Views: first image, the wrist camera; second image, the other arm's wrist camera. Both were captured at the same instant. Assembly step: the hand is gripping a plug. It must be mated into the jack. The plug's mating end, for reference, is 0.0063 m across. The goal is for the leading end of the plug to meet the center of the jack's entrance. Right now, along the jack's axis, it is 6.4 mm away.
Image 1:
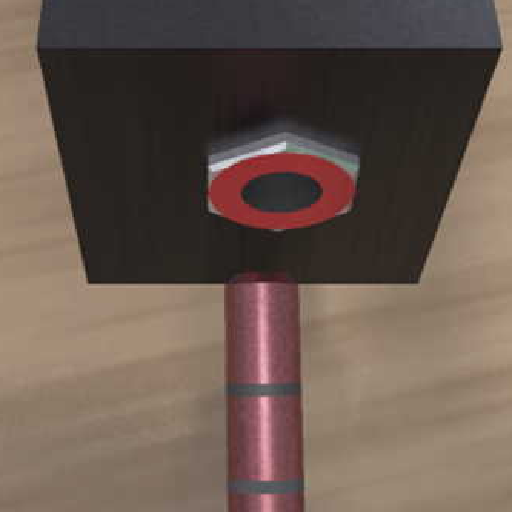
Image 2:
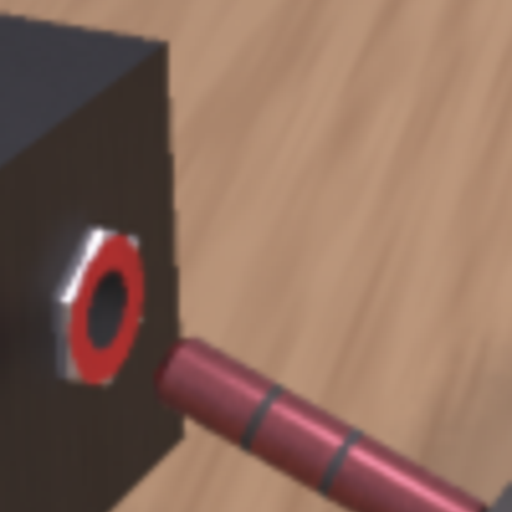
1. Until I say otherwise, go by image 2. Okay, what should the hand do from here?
Swing the plug's tail end 18.2° up in the image and 11.8° closer to the camera, pivoting on its leading end. Move the plug 3.4 mm up in the image. Then push it straight in.
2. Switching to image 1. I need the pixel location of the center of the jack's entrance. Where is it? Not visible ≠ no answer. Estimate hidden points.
[281, 192]
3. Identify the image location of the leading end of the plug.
[261, 274]
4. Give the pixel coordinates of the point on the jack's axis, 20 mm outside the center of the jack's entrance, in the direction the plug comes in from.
[291, 418]
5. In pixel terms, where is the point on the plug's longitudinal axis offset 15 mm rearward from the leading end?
[265, 457]
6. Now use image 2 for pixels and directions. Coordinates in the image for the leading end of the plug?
[167, 363]
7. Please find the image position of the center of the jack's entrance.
[106, 309]
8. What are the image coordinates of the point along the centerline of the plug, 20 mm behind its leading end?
[373, 482]
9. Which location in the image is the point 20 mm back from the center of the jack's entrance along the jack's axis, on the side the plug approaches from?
[324, 352]
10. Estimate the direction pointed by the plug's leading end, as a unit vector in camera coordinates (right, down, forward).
[-0.87, -0.49, 0.10]
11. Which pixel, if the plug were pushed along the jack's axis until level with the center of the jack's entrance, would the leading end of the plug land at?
[98, 349]
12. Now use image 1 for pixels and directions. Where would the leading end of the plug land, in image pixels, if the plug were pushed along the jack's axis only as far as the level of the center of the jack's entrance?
[259, 209]
